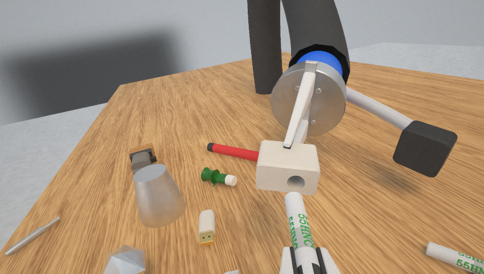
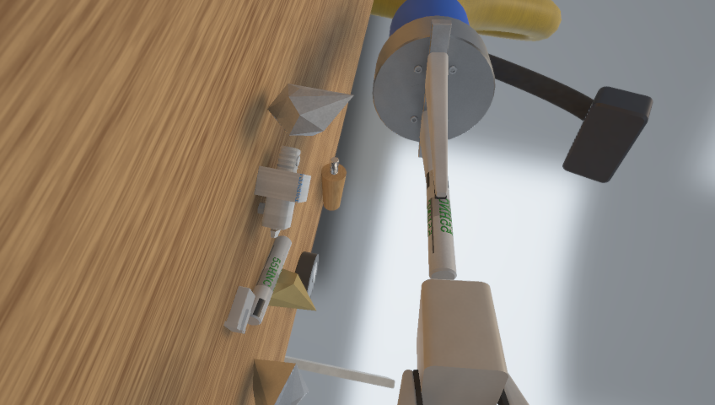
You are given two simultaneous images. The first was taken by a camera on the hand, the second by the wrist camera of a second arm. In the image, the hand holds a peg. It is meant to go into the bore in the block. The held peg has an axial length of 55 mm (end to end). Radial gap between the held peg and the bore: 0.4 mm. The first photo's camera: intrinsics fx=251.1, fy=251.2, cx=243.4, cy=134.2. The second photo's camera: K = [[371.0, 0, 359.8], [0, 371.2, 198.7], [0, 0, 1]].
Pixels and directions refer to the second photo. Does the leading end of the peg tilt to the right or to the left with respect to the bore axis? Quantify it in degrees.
left, 1.3°
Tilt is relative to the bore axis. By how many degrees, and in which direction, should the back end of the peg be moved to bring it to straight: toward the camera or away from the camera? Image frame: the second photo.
7.2°, away from the camera
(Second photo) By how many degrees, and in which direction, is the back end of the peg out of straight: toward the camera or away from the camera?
7.2°, toward the camera
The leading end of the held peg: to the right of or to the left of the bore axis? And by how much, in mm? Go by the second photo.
left, 1 mm
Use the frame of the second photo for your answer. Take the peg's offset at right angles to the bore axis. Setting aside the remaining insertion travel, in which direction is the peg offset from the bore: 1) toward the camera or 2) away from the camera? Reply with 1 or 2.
2
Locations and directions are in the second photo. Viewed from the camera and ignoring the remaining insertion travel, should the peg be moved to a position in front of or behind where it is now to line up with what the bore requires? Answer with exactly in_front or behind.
in_front
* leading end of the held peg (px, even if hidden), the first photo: [293, 197]
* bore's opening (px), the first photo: [295, 182]
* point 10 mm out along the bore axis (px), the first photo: [296, 193]
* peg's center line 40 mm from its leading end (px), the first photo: [306, 260]
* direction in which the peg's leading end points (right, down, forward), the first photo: [0.03, -0.47, 0.88]
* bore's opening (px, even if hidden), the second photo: [449, 302]
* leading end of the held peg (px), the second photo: [442, 277]
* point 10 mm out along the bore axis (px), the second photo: [446, 279]
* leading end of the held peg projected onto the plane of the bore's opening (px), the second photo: [445, 305]
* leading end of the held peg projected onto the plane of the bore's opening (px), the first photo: [292, 183]
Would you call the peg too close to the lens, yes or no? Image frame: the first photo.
No
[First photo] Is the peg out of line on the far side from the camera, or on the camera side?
On the far side from the camera, 1 mm.
